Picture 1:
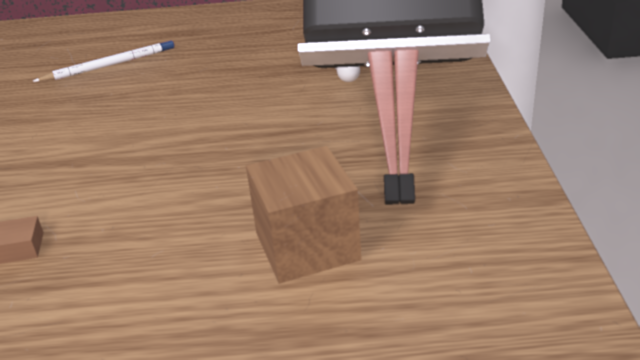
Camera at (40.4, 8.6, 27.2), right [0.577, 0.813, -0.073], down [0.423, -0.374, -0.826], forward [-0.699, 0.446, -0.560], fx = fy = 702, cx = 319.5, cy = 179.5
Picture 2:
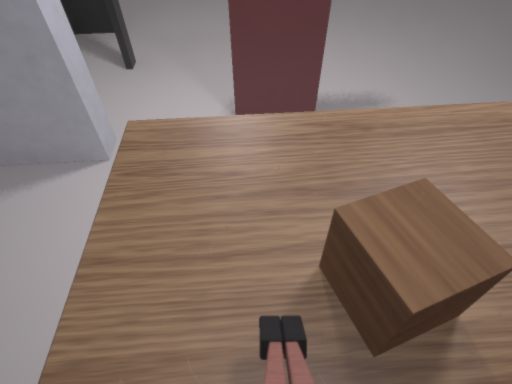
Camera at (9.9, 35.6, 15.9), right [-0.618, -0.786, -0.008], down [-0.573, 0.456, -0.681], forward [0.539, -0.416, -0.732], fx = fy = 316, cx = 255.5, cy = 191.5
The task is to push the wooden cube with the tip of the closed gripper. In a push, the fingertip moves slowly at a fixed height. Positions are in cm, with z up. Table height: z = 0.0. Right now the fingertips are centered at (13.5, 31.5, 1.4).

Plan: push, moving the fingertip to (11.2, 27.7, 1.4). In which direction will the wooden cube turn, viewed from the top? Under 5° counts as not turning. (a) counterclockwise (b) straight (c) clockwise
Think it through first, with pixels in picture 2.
The push goes from (280, 324) to (376, 312).
In picture 2, it goes mostly right.
The center of mass is at (400, 265). Projected to the push's height, it's at (392, 277).
The push's line passes below the center of mass.
Pushing right, below the center of mass, turns it counterclockwise.
Answer: a
